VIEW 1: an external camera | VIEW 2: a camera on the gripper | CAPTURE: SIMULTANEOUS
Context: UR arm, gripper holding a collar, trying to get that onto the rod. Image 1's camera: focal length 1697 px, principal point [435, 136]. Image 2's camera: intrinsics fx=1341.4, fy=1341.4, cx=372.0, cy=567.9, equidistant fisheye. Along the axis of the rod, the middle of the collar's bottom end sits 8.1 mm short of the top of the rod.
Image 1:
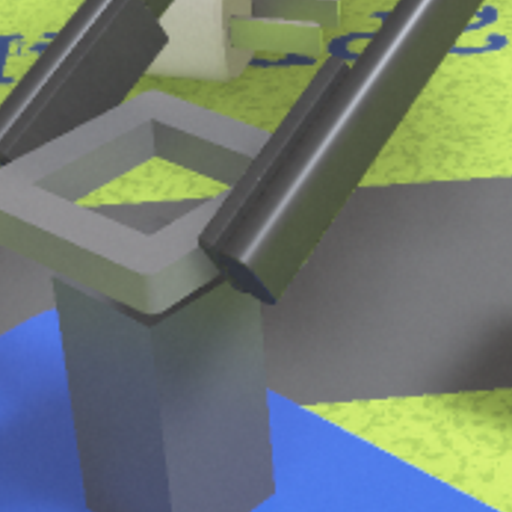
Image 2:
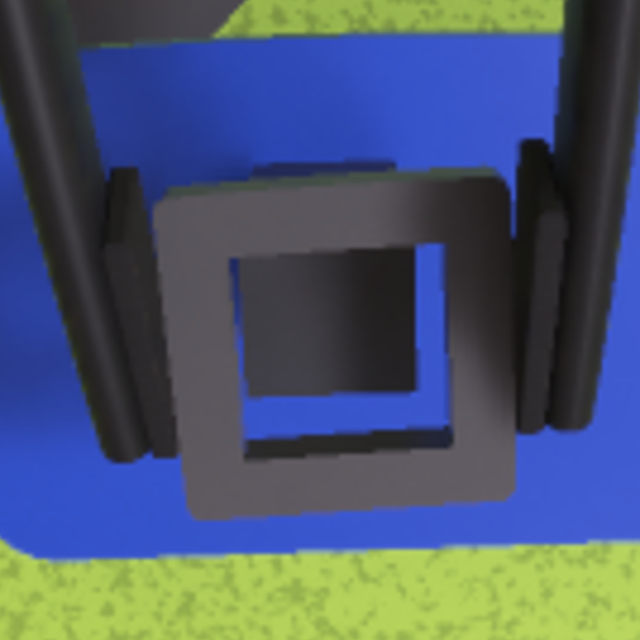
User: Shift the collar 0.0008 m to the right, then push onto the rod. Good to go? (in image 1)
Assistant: No. That move goes the wrong way. Roll the collar 2° clockwise, as seen from its back end. Move the collar 0.0008 m to the left. Then push it straight on.
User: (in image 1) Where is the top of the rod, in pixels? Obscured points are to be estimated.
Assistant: [154, 268]
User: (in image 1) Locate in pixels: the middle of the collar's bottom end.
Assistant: [154, 213]
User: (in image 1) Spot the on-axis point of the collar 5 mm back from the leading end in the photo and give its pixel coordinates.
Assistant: [150, 176]
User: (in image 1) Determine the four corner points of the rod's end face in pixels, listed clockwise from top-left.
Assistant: [51, 275], [159, 215], [256, 262], [150, 328]
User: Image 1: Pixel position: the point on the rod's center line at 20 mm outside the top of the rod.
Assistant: [137, 121]
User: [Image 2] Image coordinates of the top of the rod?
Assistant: [328, 313]
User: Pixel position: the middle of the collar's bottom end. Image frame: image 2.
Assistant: [340, 336]
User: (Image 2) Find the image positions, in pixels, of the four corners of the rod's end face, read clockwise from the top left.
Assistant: [237, 231], [416, 226], [416, 392], [245, 398]
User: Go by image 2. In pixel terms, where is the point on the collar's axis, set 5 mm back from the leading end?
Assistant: [341, 353]
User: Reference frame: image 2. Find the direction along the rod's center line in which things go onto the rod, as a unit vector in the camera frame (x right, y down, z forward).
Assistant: [-0.04, -0.47, 0.88]
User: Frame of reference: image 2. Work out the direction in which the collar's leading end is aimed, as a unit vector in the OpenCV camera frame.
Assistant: [-0.04, -0.47, 0.88]
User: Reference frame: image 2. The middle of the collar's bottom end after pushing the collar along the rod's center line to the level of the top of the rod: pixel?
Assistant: [339, 311]
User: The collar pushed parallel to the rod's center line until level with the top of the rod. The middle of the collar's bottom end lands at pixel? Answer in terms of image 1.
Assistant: [161, 271]
